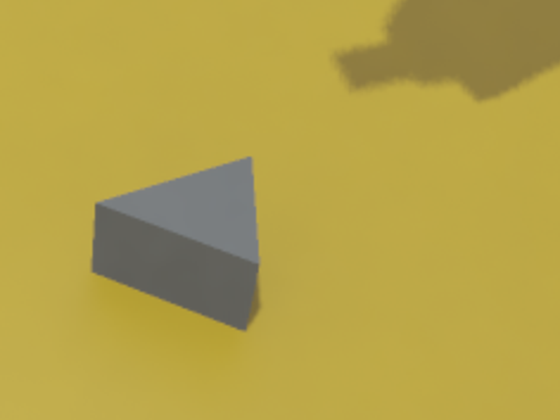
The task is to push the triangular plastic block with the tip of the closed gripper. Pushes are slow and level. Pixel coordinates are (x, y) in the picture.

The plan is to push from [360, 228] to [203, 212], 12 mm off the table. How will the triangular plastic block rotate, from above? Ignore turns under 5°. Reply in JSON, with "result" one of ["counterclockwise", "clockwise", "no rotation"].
{"result": "counterclockwise"}
